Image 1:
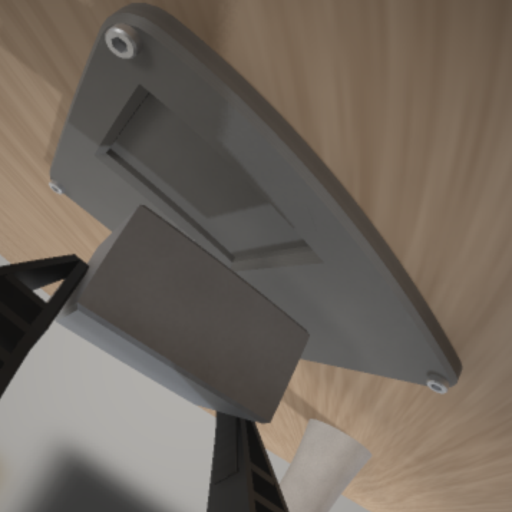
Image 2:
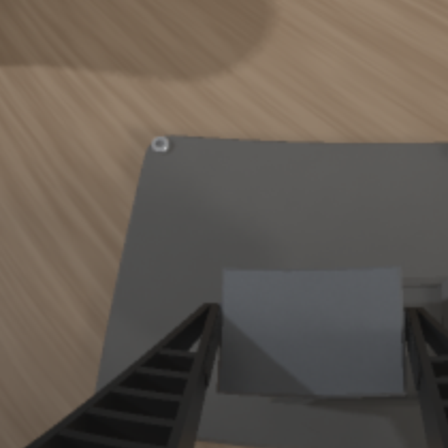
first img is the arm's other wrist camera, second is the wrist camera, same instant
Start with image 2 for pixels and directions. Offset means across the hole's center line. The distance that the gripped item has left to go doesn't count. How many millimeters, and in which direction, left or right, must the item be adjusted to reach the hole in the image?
10.6 mm, right

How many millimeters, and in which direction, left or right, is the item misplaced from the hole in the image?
10.6 mm, left

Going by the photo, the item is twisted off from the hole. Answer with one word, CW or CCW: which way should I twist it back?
CW

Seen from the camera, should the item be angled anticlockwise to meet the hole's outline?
No

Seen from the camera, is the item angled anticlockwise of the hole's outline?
Yes

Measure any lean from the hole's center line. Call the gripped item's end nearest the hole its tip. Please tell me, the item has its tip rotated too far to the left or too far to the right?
Too far to the right.

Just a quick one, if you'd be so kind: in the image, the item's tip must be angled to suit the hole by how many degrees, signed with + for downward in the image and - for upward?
+5.6°

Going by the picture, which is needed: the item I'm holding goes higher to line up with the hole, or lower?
higher

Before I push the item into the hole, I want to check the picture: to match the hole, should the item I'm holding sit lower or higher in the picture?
higher

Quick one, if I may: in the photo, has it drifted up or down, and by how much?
Down, 2.8 mm
